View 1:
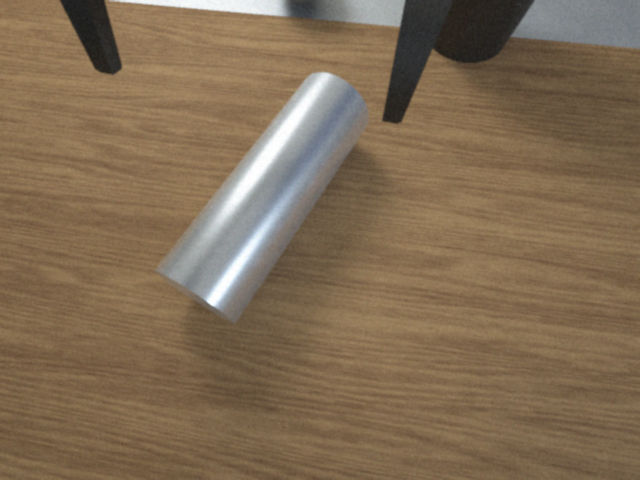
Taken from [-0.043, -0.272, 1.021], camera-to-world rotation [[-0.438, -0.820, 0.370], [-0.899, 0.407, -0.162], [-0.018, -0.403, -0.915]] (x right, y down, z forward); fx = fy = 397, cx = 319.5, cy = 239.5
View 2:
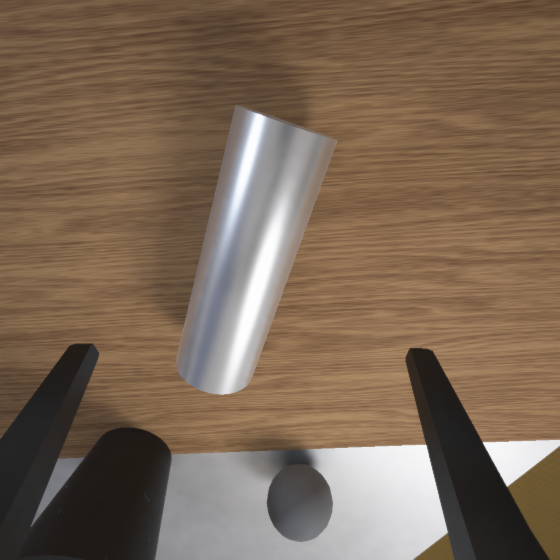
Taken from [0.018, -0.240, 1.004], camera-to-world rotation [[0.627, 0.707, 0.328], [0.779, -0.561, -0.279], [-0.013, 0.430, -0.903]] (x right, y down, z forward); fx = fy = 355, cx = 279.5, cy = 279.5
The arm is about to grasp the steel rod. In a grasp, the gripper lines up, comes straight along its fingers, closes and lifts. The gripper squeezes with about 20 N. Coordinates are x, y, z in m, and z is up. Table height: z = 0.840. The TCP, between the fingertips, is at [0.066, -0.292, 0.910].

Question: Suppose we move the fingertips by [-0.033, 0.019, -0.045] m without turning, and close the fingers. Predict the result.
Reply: It slips out of the fingers as they lift.
